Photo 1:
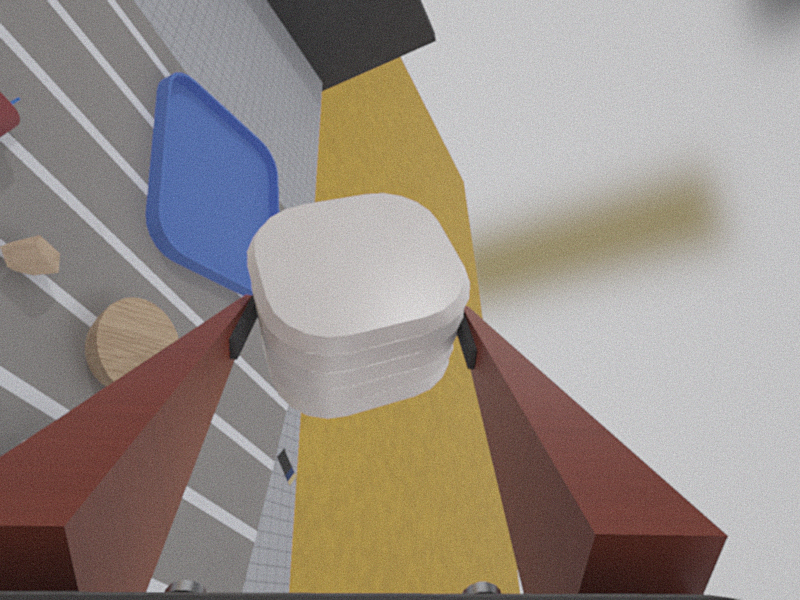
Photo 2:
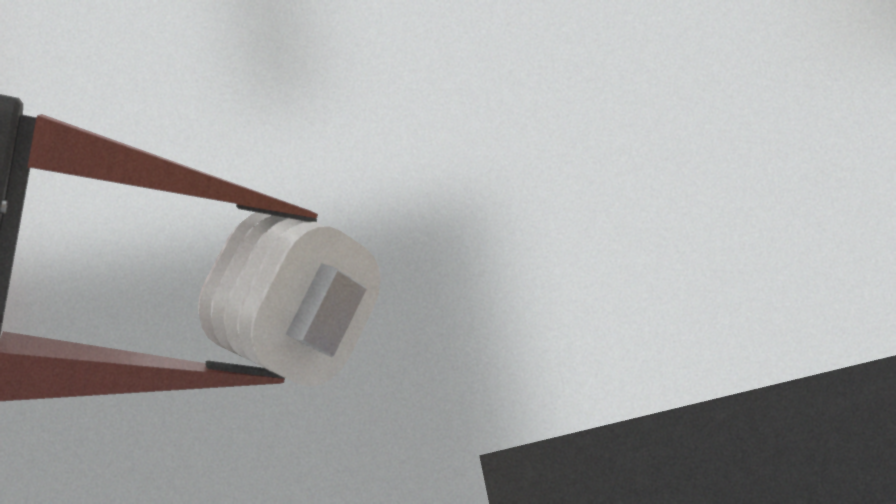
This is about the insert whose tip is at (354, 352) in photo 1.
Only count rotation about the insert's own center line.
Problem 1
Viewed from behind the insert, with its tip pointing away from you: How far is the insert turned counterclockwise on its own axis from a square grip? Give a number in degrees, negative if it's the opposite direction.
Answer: 20
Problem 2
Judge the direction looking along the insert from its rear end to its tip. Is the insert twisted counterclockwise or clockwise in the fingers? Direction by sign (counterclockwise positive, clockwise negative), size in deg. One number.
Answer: 20
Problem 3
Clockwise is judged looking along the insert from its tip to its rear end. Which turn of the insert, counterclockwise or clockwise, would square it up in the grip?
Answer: counterclockwise
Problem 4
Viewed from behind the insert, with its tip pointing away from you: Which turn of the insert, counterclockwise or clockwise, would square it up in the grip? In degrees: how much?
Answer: clockwise, 20°
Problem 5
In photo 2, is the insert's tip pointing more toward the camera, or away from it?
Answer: toward
